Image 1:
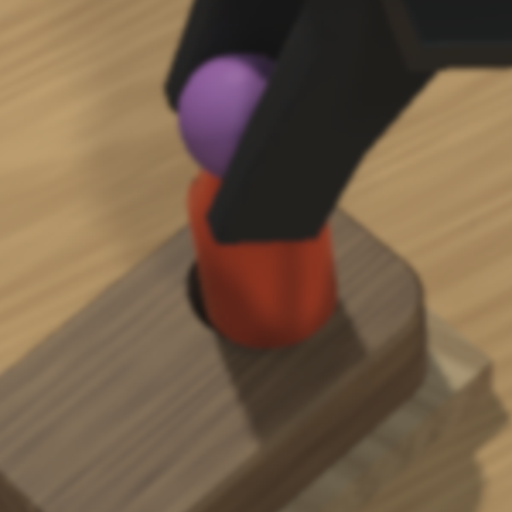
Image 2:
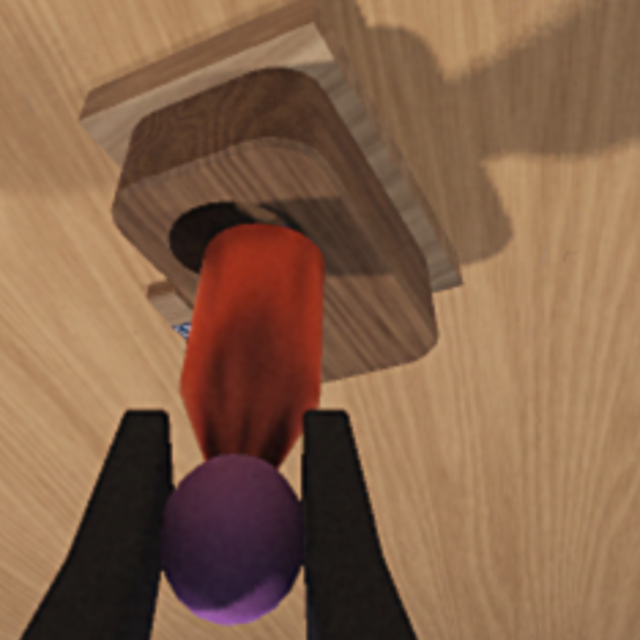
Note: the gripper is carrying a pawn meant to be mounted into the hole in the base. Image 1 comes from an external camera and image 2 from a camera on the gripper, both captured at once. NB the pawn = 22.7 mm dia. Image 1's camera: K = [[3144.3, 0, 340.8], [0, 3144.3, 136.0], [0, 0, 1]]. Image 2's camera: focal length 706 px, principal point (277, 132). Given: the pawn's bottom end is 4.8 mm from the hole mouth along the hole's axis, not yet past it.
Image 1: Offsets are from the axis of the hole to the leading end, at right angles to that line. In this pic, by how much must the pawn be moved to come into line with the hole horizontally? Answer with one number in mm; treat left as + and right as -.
+2.2 mm

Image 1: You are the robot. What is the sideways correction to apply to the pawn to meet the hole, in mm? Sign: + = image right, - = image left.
-2.2 mm

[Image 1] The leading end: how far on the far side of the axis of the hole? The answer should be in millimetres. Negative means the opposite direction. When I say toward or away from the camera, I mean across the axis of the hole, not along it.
-6.4

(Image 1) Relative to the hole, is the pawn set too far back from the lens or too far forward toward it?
Too far forward toward the lens, 6.4 mm.

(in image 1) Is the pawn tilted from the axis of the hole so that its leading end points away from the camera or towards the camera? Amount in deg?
3 degrees towards

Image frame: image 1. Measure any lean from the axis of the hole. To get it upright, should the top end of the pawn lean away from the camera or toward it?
toward
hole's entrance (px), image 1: (256, 282)
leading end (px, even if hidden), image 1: (271, 295)
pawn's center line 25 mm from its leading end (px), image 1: (256, 204)
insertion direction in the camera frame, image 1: [0.06, 0.60, 0.80]
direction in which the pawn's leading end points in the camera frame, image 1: [0.08, 0.63, 0.77]
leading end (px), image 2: (264, 261)
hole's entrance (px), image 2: (231, 244)
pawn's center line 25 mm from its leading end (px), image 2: (250, 386)
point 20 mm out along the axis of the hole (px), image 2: (222, 335)
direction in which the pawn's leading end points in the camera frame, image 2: [0.08, -0.67, 0.74]
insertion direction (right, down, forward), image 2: [0.03, -0.66, 0.75]
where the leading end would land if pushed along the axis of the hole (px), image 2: (265, 241)
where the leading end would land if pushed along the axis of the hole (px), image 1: (274, 311)

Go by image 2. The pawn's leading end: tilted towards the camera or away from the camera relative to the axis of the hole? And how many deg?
1 degree towards

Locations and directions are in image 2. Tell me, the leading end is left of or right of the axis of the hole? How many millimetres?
6.5 mm right

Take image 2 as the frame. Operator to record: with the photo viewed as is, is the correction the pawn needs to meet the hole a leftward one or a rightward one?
Leftward
